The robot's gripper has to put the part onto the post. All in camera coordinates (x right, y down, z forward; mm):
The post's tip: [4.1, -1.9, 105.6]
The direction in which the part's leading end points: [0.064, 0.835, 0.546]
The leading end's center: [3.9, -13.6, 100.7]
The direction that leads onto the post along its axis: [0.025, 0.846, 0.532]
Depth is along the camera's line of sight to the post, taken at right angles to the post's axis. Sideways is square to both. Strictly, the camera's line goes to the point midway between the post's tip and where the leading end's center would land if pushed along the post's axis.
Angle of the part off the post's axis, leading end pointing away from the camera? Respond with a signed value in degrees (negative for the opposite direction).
1

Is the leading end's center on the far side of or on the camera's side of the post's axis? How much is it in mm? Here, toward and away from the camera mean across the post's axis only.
far side, 2.0 mm

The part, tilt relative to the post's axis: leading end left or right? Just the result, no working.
right
